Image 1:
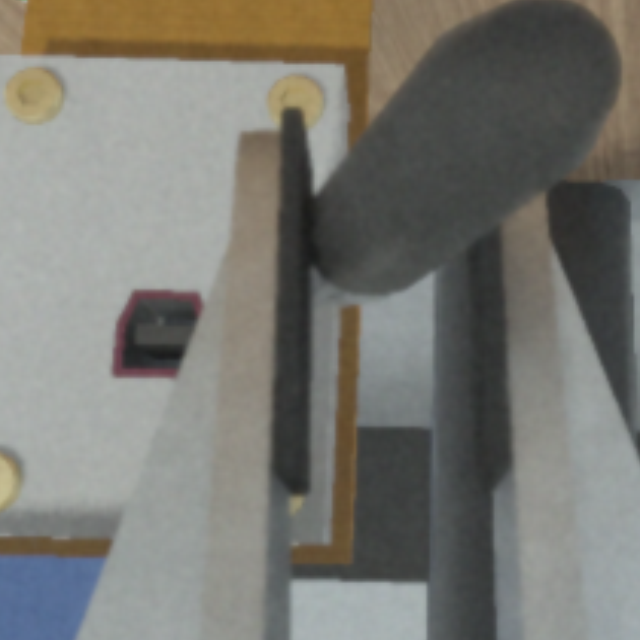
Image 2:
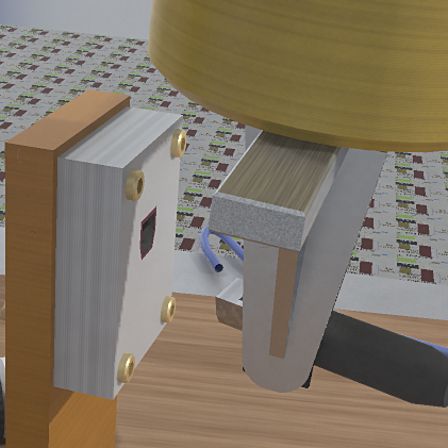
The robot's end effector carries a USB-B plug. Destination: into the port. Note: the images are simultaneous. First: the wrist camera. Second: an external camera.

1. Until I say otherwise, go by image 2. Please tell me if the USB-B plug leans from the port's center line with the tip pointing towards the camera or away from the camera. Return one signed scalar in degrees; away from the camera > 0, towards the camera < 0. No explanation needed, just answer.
15

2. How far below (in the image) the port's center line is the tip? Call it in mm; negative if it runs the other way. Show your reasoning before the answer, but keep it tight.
Tip at x=225, y=300, port at x=147, y=233
Gap along the axis ≈ 24.4 mm
Pushed straight in, it lands at x=115, y=279
Its miss has a component of 50.5 px down in the image
Scale that way ≈ 4.49 px/mm
Offset = 50.5 / 4.49 = 11.2 mm
Answer: 11.2

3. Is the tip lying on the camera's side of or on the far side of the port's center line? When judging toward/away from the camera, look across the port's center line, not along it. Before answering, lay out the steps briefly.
Image 2: tip at x=225, y=300, port at x=147, y=233
Image 1: tip at x=334, y=268, port at x=162, y=333
Let g be the gap along the axis, d the offset away from image 2's camera, and s the offset downward in image 2
s ≈ 11.2 mm
In image 2 it looks 18.4 mm out along the axis: 0.96 g + 0.28 d - 0.01 s = 18.4
In image 1 it looks -7.4 mm out along the axis: 0.26 g + 0.94 d + 0.24 s = -7.4
Solving: g = 24.4 mm, d = -17.5 mm
Answer: Camera's side

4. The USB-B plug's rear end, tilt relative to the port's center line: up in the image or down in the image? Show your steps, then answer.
Tip at x=225, y=300
30 mm back along its center line: x=355, y=349
If it were straight, that would be at x=368, y=328
The difference has a component of 21.7 px down in the image
At about 5.08 px/mm, that's 21.7 / 5.08 = 4.3 mm
Its rear end leans asin(4.3 / 30) = 8° that way, so its tip points up in the image
Answer: Down

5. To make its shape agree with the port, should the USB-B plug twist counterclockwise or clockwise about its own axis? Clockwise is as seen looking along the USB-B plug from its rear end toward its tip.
Clockwise
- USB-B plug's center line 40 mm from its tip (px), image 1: x=488, y=121
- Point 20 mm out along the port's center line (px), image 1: x=123, y=297
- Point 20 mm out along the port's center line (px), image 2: x=231, y=249
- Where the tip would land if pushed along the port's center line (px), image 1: x=345, y=318
